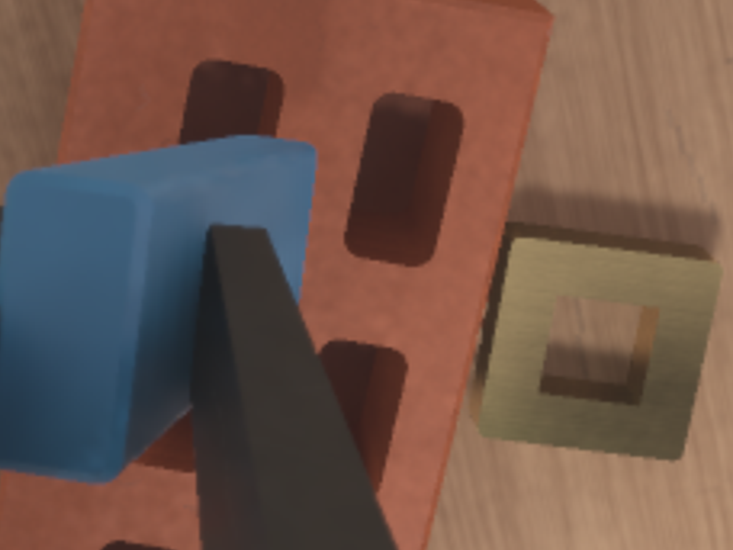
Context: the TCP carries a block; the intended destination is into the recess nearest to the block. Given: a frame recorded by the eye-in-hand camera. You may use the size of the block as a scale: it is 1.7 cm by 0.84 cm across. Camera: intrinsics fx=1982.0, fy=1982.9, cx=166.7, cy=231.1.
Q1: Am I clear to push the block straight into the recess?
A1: Not yet. Swing the block's tail end 11° right and 11° down in the image, pivoting on its tip. Roll it 5° clockwise, as seen from its tail end. Move the block 3.4 mm left and 2.2 mm up in the image. Then slide it straight in.

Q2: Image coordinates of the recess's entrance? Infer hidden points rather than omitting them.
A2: (225, 148)

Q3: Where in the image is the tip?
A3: (266, 224)

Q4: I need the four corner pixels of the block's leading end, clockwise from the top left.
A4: (241, 140), (311, 149), (292, 307), (222, 298)

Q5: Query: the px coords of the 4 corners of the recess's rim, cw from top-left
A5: (194, 55), (288, 72), (254, 238), (162, 222)

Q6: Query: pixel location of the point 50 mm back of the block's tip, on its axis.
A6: (175, 271)

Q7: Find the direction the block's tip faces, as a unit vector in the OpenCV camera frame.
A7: [0.18, -0.07, 0.98]

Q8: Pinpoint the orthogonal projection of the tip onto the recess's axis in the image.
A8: (232, 202)

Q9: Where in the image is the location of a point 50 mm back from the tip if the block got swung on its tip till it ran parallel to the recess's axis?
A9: (301, 403)

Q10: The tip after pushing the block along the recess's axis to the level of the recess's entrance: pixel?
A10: (255, 168)
